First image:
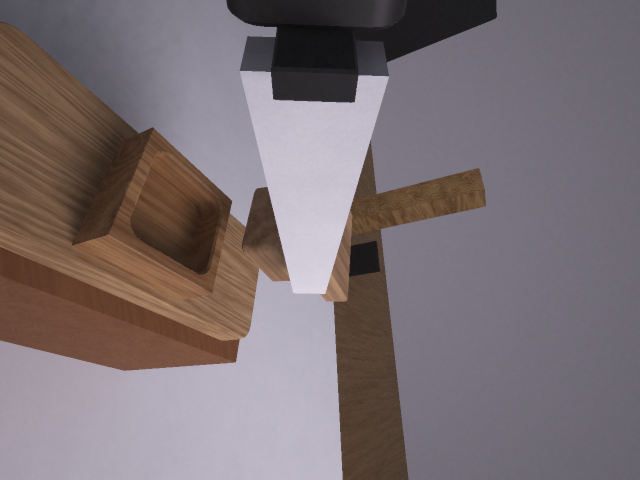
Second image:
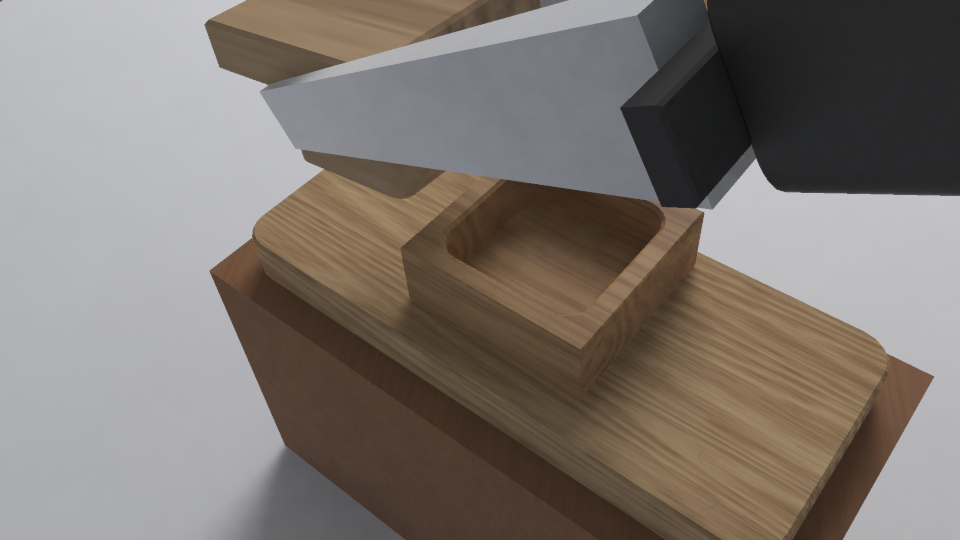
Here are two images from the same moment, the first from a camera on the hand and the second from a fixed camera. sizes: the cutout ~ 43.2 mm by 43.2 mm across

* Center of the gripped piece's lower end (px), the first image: (264, 236)
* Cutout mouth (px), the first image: (184, 214)
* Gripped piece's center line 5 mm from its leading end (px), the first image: (272, 235)
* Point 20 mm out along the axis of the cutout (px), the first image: (219, 203)
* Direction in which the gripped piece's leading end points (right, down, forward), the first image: [-0.95, 0.08, 0.31]
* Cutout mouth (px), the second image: (553, 229)
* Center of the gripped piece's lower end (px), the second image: (402, 144)
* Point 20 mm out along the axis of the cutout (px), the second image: (553, 169)
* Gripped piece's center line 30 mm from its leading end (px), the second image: (378, 36)
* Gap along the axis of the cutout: 14.4 mm
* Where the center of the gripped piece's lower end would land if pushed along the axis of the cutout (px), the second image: (409, 185)
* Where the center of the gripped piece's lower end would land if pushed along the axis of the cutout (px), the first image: (242, 241)
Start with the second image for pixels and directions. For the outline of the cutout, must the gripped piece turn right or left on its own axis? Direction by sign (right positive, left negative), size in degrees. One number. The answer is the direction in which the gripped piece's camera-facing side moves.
0
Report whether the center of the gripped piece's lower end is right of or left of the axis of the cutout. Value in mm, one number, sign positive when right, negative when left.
-36.6
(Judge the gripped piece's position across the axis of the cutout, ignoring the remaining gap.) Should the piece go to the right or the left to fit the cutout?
It should go to the right.
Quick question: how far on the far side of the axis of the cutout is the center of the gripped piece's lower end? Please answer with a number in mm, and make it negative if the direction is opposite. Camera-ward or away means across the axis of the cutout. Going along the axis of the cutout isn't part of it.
21.1
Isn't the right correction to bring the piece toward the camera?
Yes
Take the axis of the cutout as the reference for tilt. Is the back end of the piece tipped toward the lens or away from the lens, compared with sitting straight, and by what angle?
Away from the lens, 7°
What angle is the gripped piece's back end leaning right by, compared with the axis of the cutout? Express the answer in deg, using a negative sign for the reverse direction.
-3
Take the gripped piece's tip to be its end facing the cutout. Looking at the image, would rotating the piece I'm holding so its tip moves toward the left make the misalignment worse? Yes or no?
No
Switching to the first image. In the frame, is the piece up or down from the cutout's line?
It's down from the line in the frame.
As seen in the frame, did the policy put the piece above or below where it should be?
Below
